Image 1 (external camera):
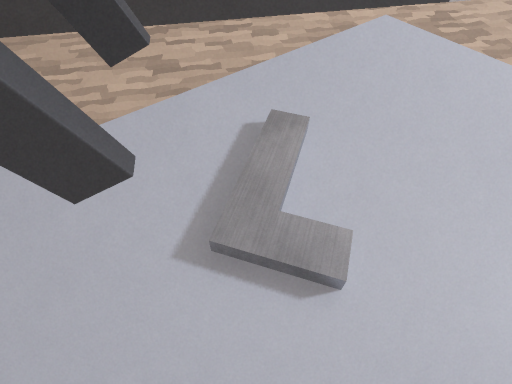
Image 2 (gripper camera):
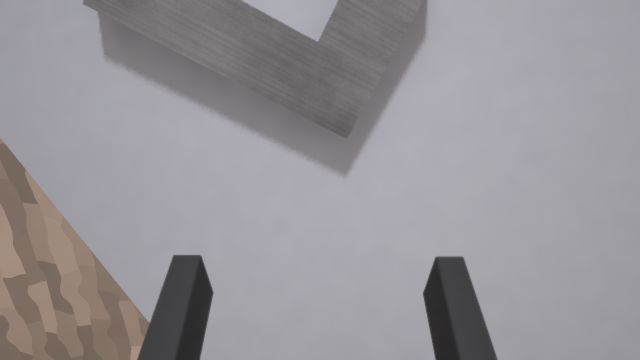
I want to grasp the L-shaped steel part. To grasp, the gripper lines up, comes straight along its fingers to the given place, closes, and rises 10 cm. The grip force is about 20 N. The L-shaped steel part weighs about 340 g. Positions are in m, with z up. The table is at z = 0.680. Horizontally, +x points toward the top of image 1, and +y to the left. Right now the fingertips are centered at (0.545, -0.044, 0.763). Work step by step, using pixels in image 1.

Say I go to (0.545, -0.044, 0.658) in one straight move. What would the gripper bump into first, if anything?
Path of the gripper's tip: (120, 102) to (181, 255)
Height above the table: 0.083 m to -0.022 m
After 0.079 m, a finger hits the table at (155, 294).
Answer: The table
